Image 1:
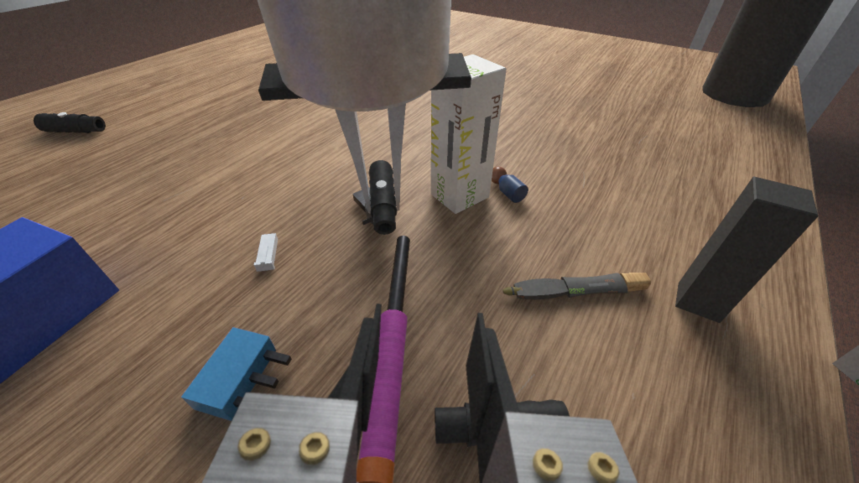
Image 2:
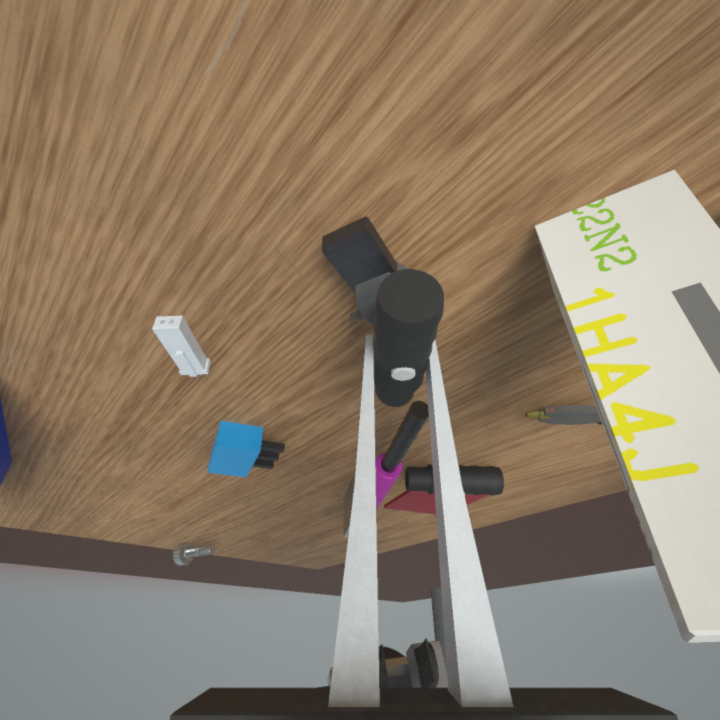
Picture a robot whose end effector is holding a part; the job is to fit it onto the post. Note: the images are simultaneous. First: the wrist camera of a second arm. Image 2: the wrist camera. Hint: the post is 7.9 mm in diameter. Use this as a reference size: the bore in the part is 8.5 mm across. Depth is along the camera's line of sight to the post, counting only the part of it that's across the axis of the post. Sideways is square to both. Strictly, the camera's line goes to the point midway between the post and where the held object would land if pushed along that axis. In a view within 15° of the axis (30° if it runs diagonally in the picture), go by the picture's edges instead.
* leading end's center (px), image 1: [385, 227]
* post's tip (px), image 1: [403, 240]
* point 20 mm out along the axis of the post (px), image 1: [406, 218]
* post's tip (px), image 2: [420, 409]
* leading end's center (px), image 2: [394, 388]
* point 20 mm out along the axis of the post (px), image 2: [436, 381]
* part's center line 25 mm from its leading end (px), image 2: [400, 355]
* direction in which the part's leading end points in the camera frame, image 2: [0.00, 0.46, 0.89]
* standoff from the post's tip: 12 mm
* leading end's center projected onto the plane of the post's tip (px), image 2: [387, 405]
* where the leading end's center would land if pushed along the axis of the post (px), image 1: [382, 240]
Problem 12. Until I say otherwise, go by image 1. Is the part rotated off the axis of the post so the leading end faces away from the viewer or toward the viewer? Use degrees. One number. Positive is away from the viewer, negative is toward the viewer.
6
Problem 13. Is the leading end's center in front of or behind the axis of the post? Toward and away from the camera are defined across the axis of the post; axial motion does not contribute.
behind
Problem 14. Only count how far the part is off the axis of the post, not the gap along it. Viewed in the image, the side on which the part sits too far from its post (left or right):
Left
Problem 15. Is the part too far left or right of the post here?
left
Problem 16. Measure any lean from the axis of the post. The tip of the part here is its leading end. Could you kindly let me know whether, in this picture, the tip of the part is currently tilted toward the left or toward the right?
The tip is tilted toward the right.
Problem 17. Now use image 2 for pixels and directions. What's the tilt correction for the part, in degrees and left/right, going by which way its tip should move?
5° left
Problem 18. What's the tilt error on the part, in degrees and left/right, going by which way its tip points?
5° right
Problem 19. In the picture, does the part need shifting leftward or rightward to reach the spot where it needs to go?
It needs shifting rightward.
